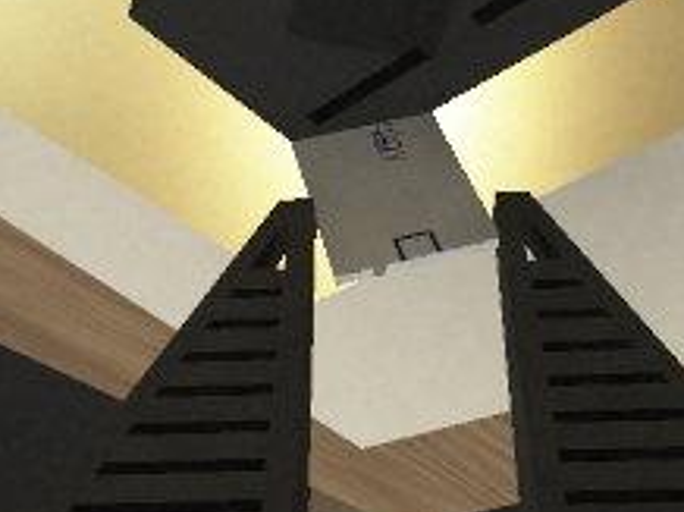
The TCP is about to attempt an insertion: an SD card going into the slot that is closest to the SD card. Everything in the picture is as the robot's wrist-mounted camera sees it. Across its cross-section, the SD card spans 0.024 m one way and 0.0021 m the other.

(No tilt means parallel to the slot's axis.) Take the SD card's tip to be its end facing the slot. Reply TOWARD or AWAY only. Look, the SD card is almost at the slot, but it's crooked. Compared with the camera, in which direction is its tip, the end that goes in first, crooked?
AWAY
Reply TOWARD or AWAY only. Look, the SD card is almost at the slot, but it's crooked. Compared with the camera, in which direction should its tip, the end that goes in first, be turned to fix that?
TOWARD
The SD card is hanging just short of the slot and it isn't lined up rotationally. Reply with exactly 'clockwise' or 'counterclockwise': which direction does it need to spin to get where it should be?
counterclockwise
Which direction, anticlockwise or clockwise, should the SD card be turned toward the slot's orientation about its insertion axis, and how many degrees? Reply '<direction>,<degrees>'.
anticlockwise,36
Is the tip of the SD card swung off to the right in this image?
No.
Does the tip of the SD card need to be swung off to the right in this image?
Yes.
